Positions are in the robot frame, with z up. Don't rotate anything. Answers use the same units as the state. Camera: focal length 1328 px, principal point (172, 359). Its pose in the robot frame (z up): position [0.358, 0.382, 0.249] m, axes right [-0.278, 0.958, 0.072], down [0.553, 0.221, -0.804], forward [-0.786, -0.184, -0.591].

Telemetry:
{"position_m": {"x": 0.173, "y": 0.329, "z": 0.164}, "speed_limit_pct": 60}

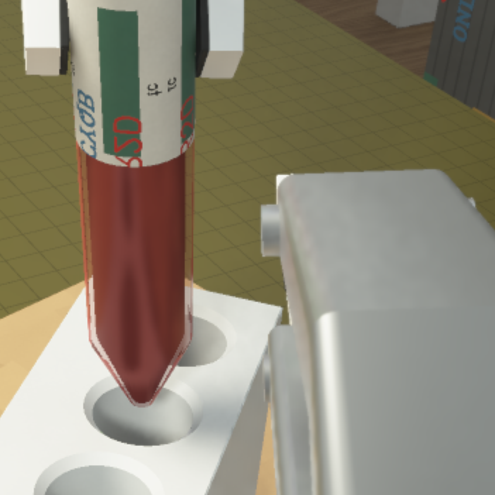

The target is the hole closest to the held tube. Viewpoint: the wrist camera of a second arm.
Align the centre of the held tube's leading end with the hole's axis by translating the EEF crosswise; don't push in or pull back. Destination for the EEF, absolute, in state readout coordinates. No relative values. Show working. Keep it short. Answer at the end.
Now at {"x": 0.173, "y": 0.329, "z": 0.164}
Move by {"x": -0.001, "y": 0.000, "z": 0.000}
x: 0.173 - 0.001 = 0.172
y: 0.329 + 0.000 = 0.329
z: 0.164 + 0.000 = 0.164
Answer: {"x": 0.172, "y": 0.329, "z": 0.164}
